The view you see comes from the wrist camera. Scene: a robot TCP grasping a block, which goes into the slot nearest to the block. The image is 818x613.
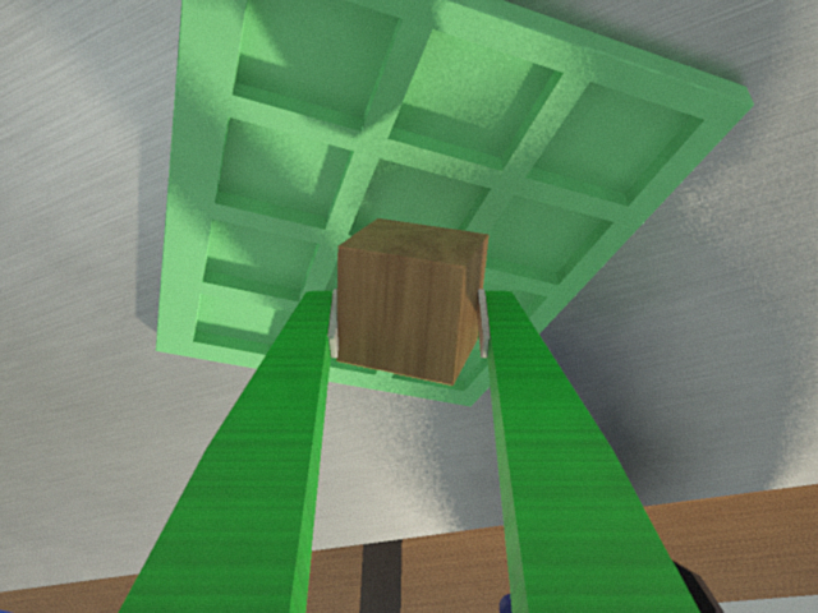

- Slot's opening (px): (416, 212)
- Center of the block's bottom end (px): (428, 279)
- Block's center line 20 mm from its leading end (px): (401, 310)
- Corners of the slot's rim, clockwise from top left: (379, 158), (491, 188), (447, 258), (347, 235)
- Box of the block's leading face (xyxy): [374, 217, 489, 339]
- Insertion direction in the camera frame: [0.01, -0.81, 0.58]
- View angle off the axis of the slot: 46.5°

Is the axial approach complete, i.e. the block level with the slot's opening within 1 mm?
No
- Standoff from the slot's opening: 18.7 mm
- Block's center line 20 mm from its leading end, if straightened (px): (428, 351)
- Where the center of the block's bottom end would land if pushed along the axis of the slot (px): (428, 220)

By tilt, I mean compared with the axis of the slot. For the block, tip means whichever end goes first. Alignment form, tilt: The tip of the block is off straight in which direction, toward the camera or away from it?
The tip is off straight by 32.5° away from the camera.

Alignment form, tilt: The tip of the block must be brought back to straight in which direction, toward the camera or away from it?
The tip must be brought back 32.5° toward the camera.

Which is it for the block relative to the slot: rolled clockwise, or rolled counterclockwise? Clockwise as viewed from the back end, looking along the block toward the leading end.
Counterclockwise

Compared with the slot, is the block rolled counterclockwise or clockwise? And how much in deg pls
Counterclockwise, 21.2°

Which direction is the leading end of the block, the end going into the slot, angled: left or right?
right

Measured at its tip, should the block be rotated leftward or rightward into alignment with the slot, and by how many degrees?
Leftward, 16.7°

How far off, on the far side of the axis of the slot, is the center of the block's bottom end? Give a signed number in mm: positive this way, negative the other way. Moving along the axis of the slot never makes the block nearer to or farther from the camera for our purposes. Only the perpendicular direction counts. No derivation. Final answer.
2.8

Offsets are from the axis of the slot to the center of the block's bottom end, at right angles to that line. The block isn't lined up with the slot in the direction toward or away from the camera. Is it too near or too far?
Too far
